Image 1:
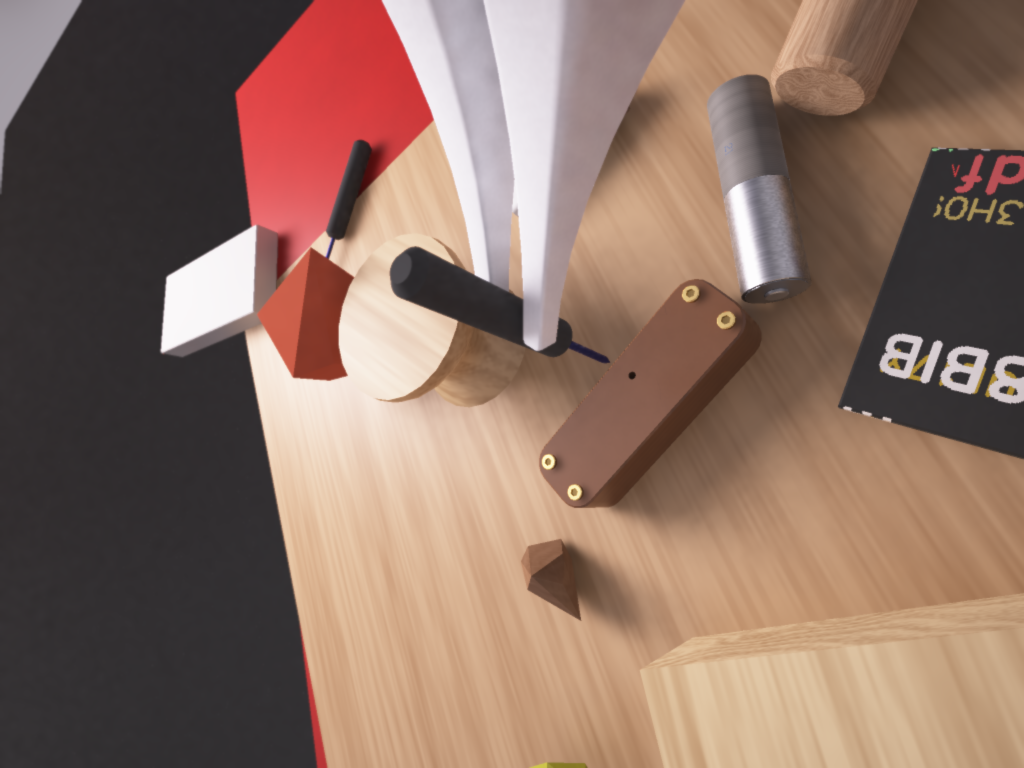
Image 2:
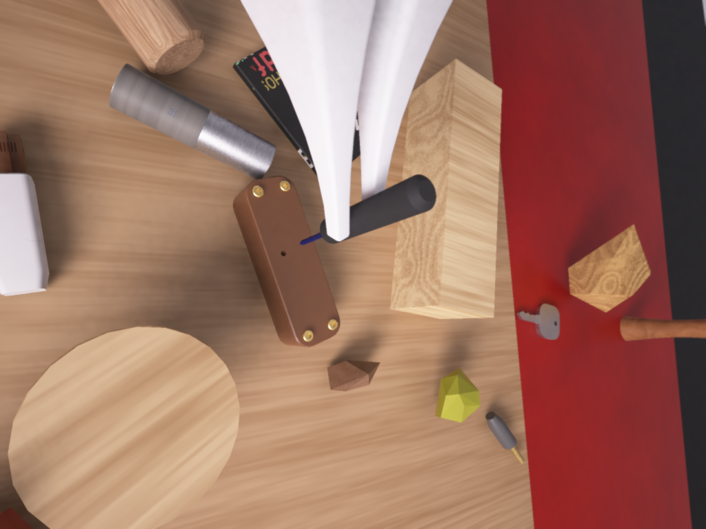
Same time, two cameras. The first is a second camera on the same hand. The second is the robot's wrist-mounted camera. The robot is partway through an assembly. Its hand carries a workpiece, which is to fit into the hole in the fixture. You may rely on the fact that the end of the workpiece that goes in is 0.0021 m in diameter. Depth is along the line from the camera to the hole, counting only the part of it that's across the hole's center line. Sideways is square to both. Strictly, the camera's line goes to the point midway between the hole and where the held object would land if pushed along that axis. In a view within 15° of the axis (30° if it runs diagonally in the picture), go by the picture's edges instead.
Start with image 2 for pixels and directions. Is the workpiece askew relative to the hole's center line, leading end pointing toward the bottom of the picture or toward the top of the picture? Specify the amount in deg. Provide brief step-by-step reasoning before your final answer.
Leading end at (299, 243)
50 mm back along its center line: (366, 215)
If it were straight, that would be at (370, 213)
The difference has a component of 0.4 px toward the bottom of the picture
At about 3.39 px/mm, that's 0.4 / 3.39 = 0.1 mm
Its tail end leans asin(0.1 / 50) = 0° that way
Answer: 0°
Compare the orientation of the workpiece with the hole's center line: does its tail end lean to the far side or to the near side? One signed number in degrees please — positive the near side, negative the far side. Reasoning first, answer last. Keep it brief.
If it were straight, the workpiece would be seen about 27° from end-on
It's seen about 25° from end-on
Its tail end leans 27 - 25 = 2° to the near side, so its leading end points to the far side
Answer: 2
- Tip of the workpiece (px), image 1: (609, 362)
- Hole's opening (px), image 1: (632, 375)
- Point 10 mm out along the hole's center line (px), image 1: (617, 369)
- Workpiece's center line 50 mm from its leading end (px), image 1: (497, 312)
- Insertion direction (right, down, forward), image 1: [0.57, 0.15, 0.81]
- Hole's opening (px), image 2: (283, 253)
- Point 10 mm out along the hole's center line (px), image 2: (292, 249)
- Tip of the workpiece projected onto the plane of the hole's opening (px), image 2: (283, 250)
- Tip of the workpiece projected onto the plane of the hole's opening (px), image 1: (635, 373)
